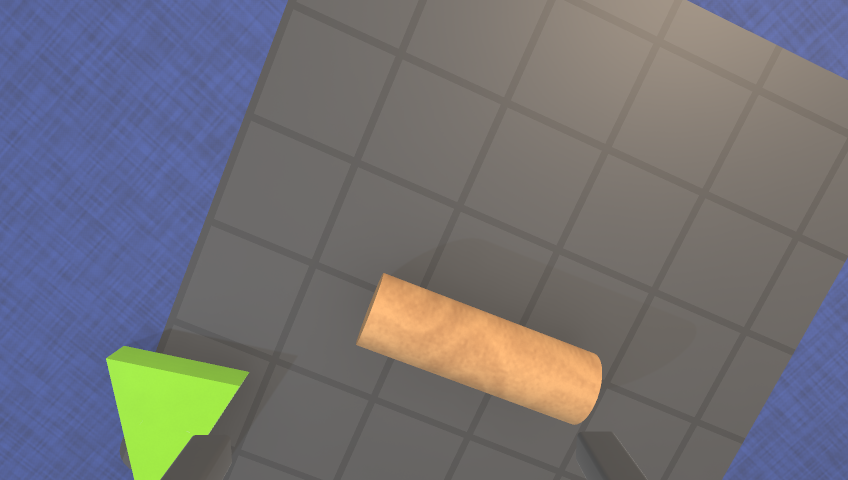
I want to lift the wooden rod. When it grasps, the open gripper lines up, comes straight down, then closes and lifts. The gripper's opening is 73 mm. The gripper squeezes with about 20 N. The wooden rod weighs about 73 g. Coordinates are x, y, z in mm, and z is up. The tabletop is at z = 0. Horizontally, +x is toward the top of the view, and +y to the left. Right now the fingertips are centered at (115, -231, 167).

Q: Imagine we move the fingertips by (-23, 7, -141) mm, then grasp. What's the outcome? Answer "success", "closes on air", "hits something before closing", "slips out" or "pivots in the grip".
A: hits something before closing
